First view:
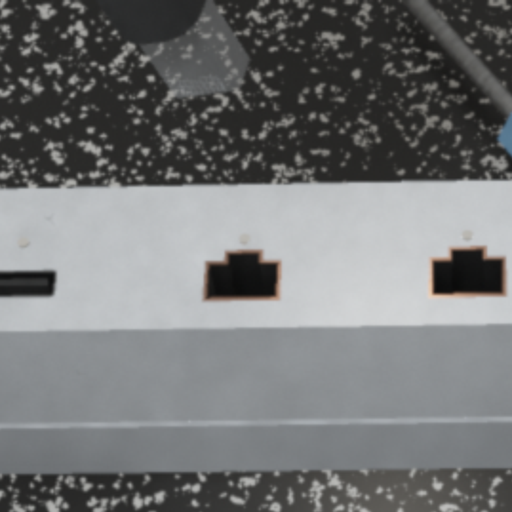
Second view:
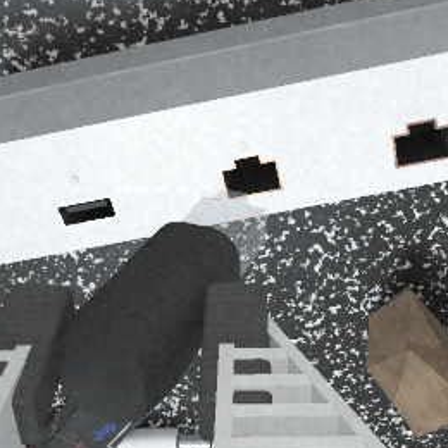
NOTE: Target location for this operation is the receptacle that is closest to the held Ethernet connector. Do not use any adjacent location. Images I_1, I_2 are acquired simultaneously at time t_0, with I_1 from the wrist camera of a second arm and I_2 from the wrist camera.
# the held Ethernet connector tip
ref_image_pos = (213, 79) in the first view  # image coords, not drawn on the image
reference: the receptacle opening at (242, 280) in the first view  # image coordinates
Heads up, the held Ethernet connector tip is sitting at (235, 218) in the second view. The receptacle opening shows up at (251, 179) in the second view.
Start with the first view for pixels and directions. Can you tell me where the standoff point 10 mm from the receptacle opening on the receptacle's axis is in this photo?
(235, 246)

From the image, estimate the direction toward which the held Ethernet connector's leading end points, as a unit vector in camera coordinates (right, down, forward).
[0.38, 0.52, 0.77]

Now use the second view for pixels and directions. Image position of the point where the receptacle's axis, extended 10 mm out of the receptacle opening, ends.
(252, 201)

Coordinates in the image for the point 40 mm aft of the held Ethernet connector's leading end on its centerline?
(117, 361)

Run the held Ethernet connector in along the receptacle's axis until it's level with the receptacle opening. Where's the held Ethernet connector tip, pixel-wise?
(236, 129)

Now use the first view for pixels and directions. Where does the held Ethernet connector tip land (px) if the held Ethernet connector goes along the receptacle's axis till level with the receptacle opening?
(242, 220)

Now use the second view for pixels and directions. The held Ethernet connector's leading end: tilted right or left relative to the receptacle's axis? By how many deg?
right, 21°

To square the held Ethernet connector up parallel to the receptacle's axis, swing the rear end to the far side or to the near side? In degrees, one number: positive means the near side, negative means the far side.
-2

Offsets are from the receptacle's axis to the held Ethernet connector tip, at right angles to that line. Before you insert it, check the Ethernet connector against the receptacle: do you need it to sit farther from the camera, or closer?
Farther

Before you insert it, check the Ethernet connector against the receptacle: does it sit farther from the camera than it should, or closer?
Closer

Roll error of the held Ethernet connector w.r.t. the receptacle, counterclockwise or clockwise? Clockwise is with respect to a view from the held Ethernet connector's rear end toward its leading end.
clockwise

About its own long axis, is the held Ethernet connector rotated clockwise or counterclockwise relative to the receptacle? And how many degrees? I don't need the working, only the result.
clockwise, 12°

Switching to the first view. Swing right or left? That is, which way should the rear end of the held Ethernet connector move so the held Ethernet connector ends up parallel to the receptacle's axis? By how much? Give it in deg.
right, 19°

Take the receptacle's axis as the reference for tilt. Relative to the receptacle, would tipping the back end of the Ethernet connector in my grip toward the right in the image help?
Yes

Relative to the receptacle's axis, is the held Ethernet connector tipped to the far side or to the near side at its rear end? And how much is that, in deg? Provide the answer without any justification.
far side, 11°

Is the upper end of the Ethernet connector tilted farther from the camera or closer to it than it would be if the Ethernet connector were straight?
farther
